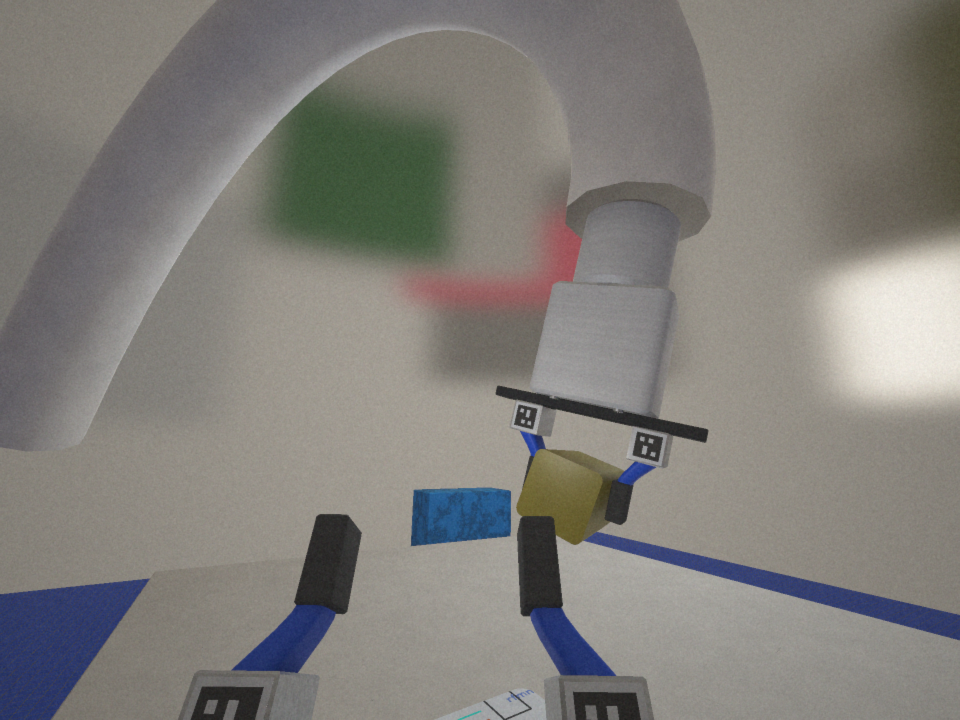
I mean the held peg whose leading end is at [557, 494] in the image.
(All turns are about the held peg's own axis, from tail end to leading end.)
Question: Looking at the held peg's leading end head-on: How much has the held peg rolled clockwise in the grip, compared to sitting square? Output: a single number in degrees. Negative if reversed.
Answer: +8
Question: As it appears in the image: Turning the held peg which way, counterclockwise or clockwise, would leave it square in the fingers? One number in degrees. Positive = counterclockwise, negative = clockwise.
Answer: +8
